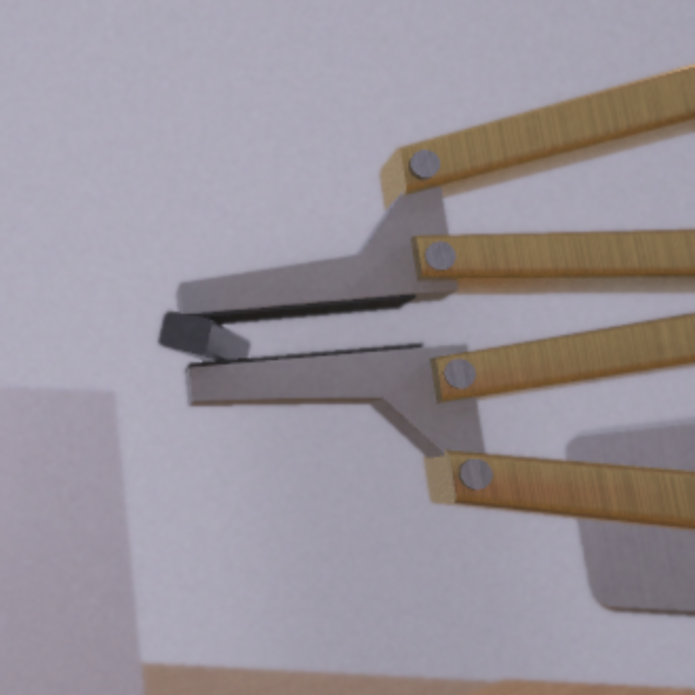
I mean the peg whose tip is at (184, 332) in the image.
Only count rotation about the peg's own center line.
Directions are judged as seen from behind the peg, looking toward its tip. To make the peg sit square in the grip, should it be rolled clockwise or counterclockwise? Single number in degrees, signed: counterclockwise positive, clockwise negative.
-20
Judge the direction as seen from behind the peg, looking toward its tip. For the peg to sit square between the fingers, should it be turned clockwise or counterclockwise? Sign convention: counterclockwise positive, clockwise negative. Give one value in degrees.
-20
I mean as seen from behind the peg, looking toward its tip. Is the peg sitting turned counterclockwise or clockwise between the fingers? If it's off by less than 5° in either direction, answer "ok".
counterclockwise
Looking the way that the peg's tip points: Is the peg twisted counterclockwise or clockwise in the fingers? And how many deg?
20° counterclockwise
